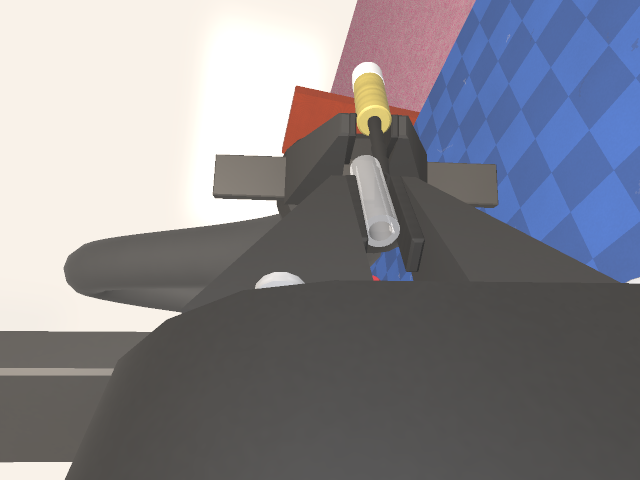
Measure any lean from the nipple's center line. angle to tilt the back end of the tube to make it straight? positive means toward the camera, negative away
-8°
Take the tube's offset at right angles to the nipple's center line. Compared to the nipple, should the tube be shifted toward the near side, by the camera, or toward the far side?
Toward the far side, 4 mm.
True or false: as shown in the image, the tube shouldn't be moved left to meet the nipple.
True
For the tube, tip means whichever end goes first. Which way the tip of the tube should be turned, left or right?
It should be turned to the right.
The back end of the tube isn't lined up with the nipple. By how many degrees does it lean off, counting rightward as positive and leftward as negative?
+4°
